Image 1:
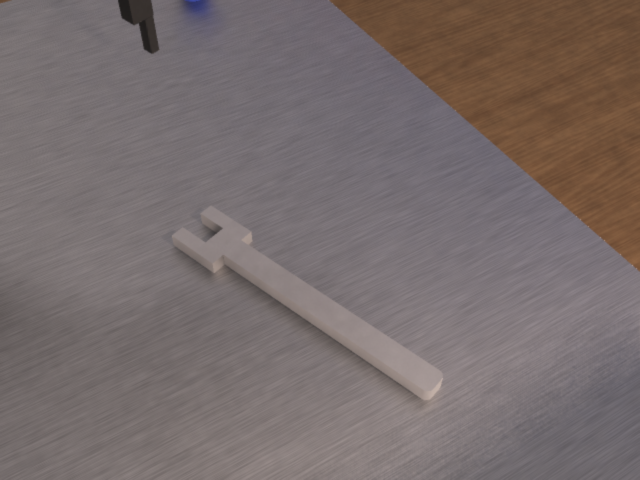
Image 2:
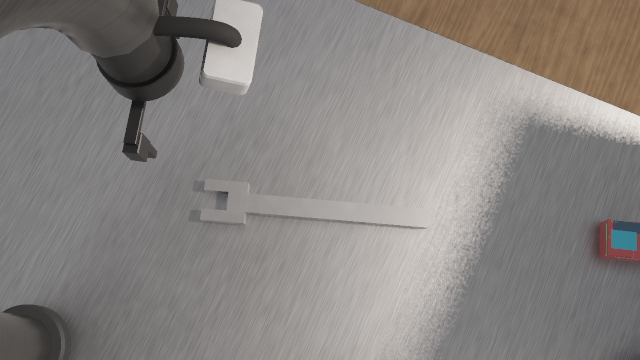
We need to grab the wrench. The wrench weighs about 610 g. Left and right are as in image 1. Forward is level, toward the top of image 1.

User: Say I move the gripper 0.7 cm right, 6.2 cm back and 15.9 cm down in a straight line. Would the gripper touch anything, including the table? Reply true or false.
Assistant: false
